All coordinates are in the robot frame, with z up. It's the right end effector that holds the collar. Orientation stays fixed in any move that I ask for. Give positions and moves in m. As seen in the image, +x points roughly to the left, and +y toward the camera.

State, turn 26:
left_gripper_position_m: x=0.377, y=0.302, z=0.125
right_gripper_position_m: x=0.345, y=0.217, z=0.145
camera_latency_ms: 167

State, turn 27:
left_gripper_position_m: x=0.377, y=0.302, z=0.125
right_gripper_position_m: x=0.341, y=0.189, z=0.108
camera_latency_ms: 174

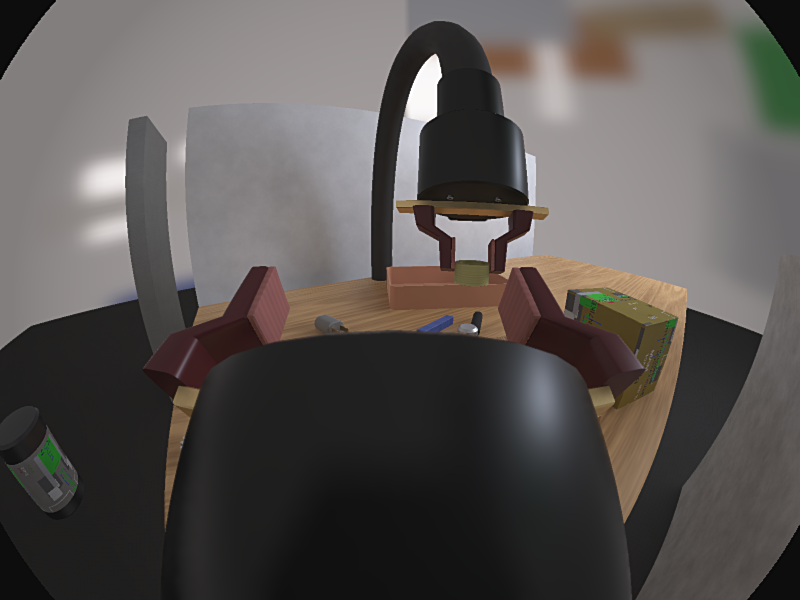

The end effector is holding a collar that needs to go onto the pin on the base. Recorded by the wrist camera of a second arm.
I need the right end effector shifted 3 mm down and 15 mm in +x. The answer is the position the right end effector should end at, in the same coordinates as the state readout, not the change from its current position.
x=0.356, y=0.189, z=0.105
